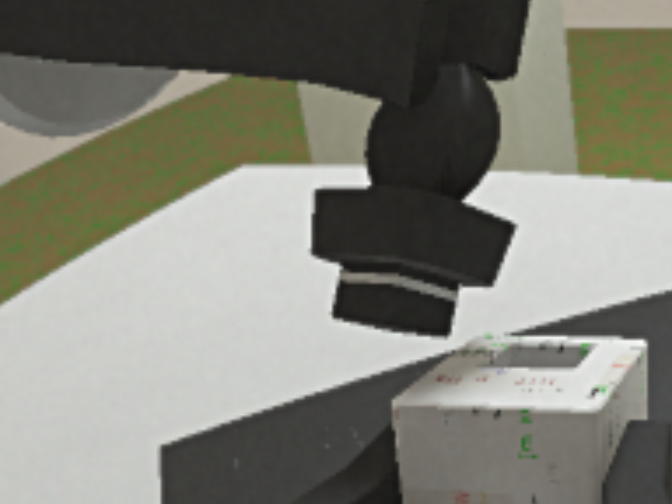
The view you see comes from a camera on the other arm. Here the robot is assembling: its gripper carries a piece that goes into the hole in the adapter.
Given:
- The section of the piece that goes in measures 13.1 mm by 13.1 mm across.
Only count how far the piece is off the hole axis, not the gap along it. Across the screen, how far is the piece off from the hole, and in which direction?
22.5 mm to the left
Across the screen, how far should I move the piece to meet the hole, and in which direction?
22.5 mm to the right
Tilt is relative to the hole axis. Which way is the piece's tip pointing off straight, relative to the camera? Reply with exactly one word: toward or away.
toward
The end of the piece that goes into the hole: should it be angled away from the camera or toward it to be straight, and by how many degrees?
Away from the camera, 17°
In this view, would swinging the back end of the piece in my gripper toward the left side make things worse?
No
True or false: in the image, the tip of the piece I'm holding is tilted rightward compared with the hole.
False
